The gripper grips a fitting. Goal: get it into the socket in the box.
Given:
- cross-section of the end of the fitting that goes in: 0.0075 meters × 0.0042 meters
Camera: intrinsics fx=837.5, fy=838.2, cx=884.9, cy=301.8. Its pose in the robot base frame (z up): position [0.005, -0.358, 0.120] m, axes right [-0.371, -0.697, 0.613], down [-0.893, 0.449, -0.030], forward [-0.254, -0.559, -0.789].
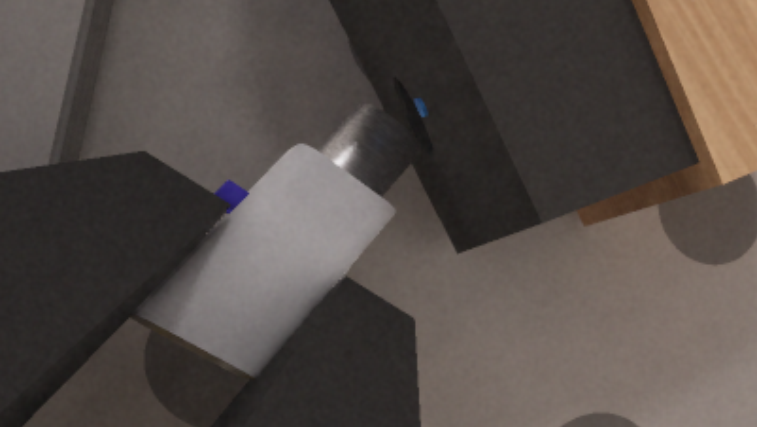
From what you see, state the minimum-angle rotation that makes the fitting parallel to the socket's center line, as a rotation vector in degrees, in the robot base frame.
[-6, 0, -30]
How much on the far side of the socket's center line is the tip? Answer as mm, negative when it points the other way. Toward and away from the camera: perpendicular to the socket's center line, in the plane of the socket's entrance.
1.7
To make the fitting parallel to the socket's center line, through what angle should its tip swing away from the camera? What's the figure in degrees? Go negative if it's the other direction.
-11.3
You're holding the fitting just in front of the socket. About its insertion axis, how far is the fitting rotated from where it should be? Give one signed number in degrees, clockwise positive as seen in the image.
+6.2°
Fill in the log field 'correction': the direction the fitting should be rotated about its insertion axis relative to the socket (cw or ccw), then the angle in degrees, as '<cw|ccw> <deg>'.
ccw 6.2
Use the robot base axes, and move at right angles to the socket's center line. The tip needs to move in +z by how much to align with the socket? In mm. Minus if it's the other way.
1.8
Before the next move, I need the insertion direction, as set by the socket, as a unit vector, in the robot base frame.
[-0.04, -1.00, 0.00]
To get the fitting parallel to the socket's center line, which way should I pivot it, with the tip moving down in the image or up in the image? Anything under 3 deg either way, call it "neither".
Down
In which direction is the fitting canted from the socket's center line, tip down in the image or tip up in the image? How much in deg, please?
Up, 28.6 deg
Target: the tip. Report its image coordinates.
(393, 126)
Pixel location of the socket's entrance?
(413, 118)
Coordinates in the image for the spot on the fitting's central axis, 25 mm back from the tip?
(230, 307)
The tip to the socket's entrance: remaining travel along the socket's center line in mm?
1.9 mm
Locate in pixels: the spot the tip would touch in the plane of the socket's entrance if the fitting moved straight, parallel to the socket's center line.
(411, 121)
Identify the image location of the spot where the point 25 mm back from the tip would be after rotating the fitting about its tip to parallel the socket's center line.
(118, 204)
